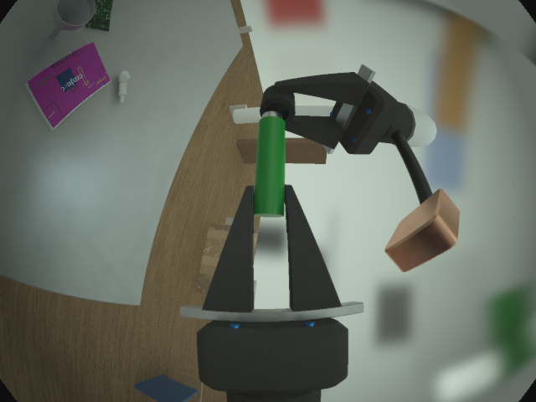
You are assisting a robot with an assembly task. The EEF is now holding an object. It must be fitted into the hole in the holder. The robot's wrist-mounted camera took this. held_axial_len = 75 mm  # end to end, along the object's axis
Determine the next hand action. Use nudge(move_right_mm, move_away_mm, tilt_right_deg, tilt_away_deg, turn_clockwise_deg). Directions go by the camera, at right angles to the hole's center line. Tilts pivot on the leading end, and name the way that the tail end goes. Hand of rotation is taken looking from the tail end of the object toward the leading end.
nudge(3.7, -2.3, -4, -20, 0)
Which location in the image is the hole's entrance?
x=277, y=112
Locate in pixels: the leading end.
x=272, y=116
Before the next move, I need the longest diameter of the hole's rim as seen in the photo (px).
23 px
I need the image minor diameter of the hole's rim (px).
19 px
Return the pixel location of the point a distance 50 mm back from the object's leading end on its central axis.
x=270, y=178
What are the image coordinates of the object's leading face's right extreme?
x=281, y=117
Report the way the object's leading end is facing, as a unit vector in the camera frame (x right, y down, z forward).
[0.04, -0.98, 0.19]
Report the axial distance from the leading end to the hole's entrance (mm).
2.7 mm
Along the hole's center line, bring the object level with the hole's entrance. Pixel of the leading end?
x=272, y=114
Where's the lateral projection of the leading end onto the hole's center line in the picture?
x=277, y=114
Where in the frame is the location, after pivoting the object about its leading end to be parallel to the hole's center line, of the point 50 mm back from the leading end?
x=266, y=164
